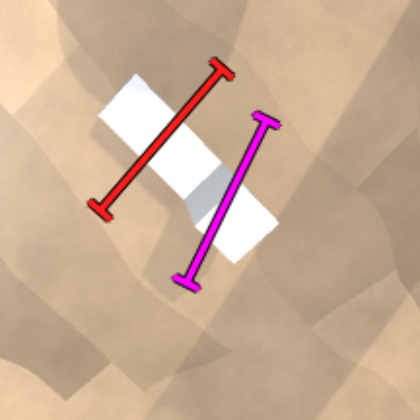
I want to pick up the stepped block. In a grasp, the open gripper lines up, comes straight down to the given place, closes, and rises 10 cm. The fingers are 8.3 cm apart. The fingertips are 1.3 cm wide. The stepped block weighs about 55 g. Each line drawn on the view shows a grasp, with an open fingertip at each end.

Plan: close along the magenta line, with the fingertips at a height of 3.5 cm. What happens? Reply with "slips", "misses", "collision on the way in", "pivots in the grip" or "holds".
holds
